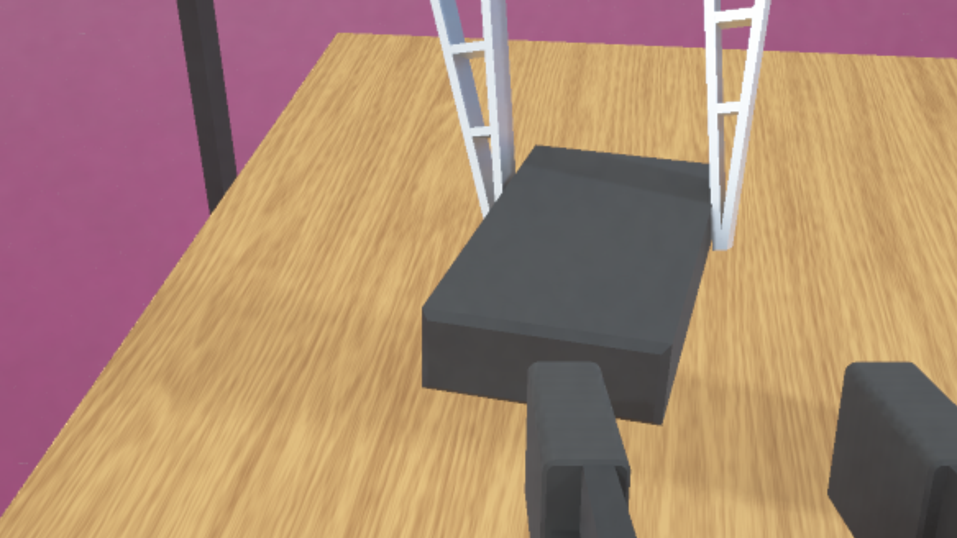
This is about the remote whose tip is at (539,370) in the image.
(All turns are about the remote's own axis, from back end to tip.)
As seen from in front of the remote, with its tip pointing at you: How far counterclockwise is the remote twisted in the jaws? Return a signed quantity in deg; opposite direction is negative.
-11
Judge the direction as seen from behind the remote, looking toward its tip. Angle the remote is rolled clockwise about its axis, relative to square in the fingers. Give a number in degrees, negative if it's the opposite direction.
-11
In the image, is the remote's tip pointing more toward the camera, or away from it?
Toward
